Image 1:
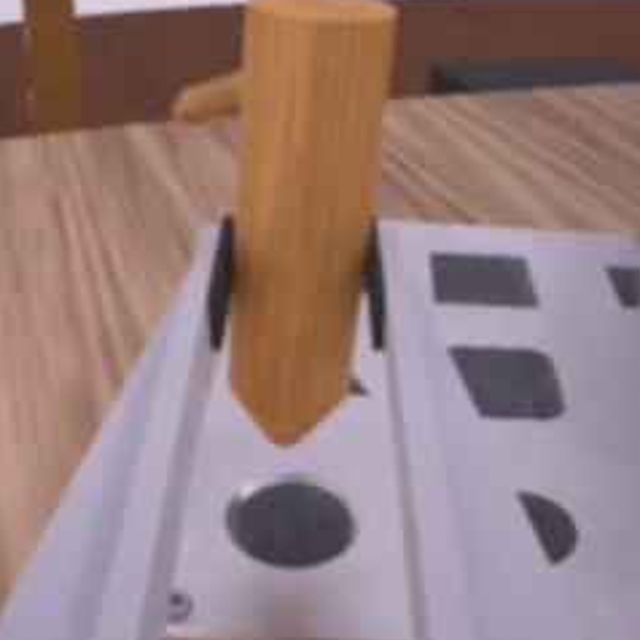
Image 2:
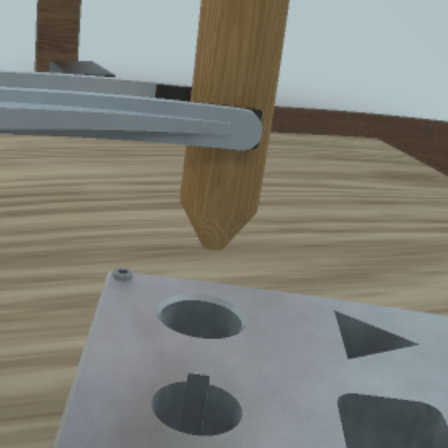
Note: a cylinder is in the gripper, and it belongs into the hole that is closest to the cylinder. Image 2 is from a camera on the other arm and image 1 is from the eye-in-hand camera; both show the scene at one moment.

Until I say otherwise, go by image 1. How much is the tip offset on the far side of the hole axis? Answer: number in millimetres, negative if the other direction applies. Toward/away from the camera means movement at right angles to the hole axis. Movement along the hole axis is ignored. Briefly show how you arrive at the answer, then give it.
Image 1: tip at (284, 435), hole at (293, 518)
Image 2: tip at (212, 245), hole at (201, 315)
Let g be the gap along the axis, d the offset away from image 1's camera, and s the offset to the right in image 1
s ≈ -2.0 mm
In image 1 it looks 15.9 mm out along the axis: 0.7 g + 0.72 d + 0.01 s = 15.9
In image 2 it looks 0.4 mm across the axis (right is positive): 0.99 d + 0.13 s = 0.4
Solving: g = 22.1 mm, d = 0.7 mm
Final answer: 0.7
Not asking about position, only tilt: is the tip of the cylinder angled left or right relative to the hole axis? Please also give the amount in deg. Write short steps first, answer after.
Tip at (284, 435)
50 mm back along its center line: (304, 198)
If it were straight, that would be at (287, 197)
The difference has a component of 17.5 px right
At about 6.18 px/mm, that's 17.5 / 6.18 = 2.8 mm
Its top leans asin(2.8 / 50) = 3° that way, so its tip points left
Final answer: left, 3 degrees
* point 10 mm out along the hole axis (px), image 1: (293, 483)
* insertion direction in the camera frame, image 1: [-0.03, 0.89, 0.45]
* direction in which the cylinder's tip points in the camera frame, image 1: [-0.09, 0.89, 0.45]
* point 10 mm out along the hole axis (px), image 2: (206, 285)
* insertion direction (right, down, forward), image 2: [-0.07, 0.84, 0.54]
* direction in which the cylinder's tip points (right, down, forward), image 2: [-0.06, 0.81, 0.59]
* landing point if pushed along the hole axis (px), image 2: (203, 312)
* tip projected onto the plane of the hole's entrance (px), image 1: (283, 516)
